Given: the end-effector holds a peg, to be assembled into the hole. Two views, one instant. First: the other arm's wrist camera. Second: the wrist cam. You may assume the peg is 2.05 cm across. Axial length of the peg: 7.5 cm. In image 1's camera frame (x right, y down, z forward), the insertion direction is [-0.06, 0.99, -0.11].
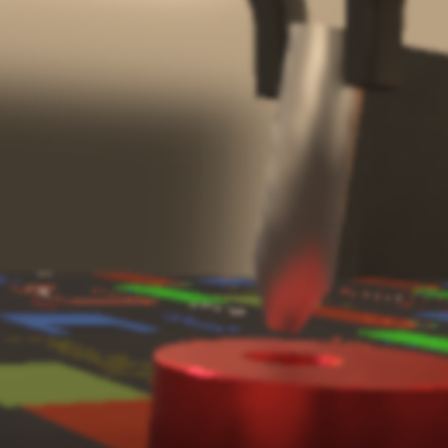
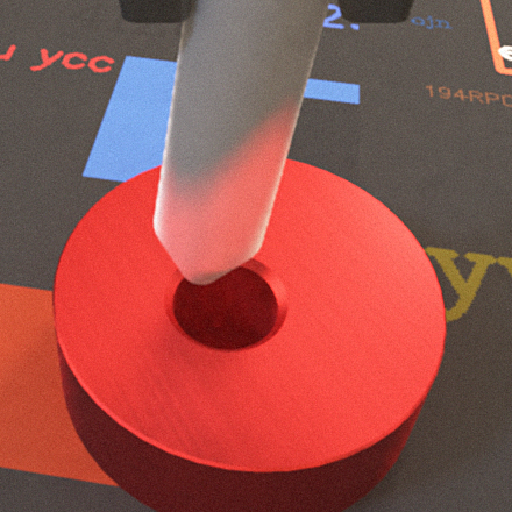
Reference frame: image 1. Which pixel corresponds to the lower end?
(283,329)
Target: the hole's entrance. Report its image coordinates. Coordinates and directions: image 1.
(291,358)
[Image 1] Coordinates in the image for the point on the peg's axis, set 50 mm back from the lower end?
(315,129)
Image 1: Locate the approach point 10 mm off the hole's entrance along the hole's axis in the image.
(294,316)
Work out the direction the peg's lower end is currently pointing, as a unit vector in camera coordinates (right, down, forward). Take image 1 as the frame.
[-0.16, 0.98, -0.08]
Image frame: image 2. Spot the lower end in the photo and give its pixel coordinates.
(199,270)
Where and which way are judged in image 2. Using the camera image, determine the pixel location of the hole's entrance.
(226,299)
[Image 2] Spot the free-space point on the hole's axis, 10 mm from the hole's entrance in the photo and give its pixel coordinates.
(229,266)
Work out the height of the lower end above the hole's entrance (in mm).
6 mm
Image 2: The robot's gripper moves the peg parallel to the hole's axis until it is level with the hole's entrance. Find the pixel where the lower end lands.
(198,290)
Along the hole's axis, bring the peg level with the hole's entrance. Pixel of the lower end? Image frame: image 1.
(281,355)
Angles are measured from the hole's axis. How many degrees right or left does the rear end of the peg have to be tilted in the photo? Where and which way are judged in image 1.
6° left.
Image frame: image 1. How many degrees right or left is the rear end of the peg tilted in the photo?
6° right.
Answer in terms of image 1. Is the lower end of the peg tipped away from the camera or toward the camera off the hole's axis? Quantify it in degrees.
away, 2°
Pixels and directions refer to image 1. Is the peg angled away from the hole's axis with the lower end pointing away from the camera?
yes
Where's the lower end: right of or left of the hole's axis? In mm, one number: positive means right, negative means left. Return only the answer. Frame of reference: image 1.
-3
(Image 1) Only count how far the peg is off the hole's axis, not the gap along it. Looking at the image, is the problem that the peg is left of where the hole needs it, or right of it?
It's left of it.
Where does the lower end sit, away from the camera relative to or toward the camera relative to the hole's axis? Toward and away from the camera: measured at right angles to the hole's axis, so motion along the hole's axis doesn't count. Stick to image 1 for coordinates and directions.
away
